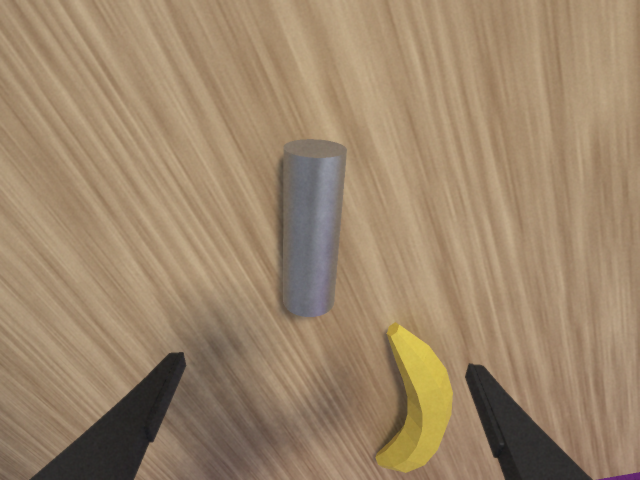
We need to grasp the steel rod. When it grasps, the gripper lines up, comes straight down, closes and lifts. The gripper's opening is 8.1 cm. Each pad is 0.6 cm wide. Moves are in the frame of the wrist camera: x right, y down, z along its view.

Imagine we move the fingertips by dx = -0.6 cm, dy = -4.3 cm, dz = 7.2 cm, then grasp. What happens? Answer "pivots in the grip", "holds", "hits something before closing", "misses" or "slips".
slips

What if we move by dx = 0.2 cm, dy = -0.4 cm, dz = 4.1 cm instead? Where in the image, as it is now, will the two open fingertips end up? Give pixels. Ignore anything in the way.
(226, 317) and (432, 325)

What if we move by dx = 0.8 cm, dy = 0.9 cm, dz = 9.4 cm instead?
(260, 321) and (413, 327)

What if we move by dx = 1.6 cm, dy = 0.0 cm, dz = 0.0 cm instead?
(238, 358) and (520, 369)

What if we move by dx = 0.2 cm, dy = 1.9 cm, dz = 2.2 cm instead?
(212, 393) and (448, 403)

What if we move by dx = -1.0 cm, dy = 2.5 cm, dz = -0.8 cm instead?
(137, 457) and (438, 471)

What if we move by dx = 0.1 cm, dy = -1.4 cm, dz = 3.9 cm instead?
(222, 292) and (431, 300)
